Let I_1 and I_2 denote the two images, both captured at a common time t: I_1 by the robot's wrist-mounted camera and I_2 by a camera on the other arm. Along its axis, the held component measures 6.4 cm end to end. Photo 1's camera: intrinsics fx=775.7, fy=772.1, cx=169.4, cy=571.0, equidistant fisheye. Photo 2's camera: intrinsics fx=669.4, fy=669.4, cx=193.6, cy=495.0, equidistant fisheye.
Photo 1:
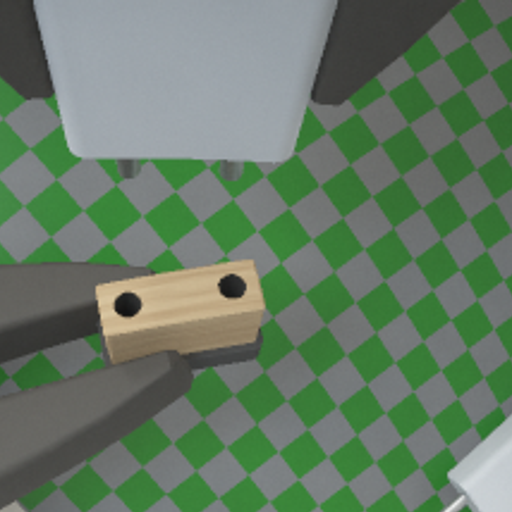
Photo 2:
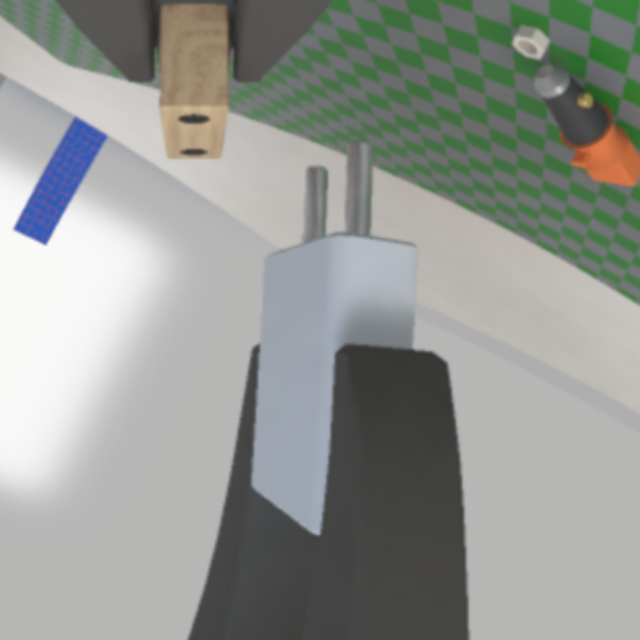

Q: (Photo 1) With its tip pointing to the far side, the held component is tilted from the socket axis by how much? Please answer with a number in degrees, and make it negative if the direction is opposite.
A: 3
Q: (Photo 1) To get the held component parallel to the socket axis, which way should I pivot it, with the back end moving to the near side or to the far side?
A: far side
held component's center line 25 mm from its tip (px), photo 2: x=331, y=291
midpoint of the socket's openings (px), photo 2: x=194, y=137
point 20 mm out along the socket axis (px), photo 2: x=194, y=249
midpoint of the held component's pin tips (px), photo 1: x=180, y=171
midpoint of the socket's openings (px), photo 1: x=180, y=295
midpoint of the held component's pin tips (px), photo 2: x=336, y=156
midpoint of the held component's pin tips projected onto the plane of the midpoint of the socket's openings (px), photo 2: x=336, y=150
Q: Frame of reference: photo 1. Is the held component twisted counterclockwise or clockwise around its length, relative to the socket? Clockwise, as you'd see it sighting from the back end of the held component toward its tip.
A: clockwise
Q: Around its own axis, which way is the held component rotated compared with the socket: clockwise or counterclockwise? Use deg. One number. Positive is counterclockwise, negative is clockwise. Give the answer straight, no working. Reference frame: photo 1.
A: -12
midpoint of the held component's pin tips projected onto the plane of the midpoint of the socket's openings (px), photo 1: x=180, y=174
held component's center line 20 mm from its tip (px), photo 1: x=181, y=114
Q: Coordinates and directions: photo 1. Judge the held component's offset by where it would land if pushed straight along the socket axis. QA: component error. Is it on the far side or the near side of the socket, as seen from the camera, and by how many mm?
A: Far side, 25.8 mm
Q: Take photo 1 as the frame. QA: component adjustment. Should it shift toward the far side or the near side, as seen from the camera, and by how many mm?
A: Near side, 25.8 mm
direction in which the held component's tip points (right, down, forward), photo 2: [0.05, -0.97, -0.23]
